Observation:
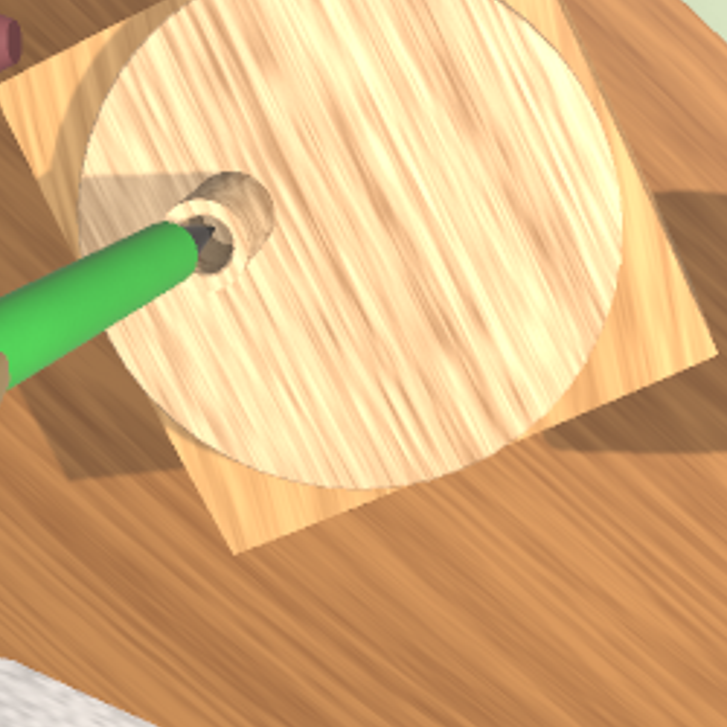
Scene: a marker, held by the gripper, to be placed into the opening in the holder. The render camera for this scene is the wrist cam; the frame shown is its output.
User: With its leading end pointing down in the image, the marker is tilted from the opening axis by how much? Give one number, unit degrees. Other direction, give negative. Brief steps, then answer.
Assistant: Leading end at (212, 229)
50 mm back along its center line: (113, 282)
If it were straight, that would be at (140, 302)
The difference has a component of 18.1 px up in the image
At about 6.32 px/mm, that's 18.1 / 6.32 = 2.9 mm
Its back end leans asin(2.9 / 50) = 3° that way, so its leading end points down in the image
So: 3
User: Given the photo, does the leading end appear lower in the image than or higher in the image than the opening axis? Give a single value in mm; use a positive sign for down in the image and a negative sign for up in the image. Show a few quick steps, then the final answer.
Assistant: Leading end at (212, 229), opening at (202, 246)
Gap along the axis ≈ 2.1 mm
Pushed straight in, it lands at (214, 226)
Its miss has a component of 19.8 px up in the image
Scale that way ≈ 5.22 px/mm
Offset = 19.8 / 5.22 = 3.8 mm
So: -3.8
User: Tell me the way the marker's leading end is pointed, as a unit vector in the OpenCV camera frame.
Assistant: [0.15, -0.10, 0.98]
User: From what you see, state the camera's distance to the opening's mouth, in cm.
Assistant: 27.9 cm
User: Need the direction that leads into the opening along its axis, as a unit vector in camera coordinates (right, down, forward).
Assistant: [0.06, -0.16, 0.99]
